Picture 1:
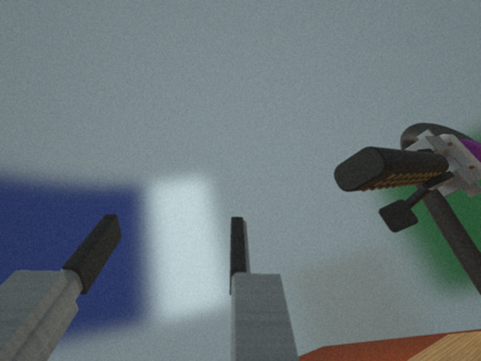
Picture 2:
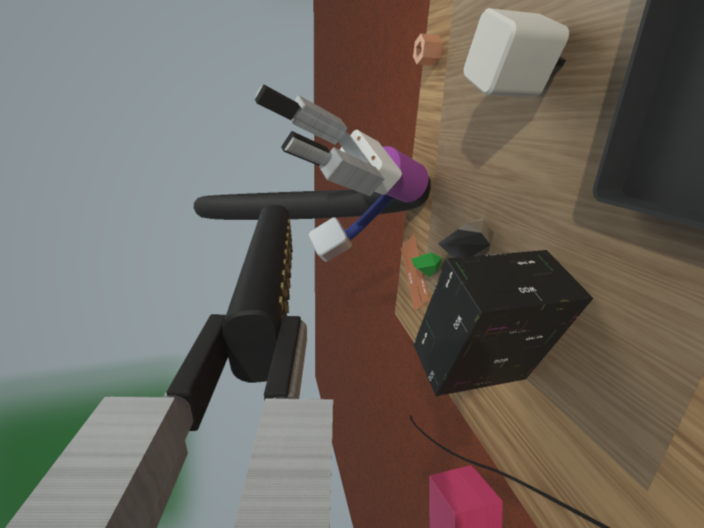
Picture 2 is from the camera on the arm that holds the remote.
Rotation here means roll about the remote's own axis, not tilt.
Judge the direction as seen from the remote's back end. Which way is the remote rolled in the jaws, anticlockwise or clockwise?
anticlockwise
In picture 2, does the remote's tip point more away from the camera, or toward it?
away
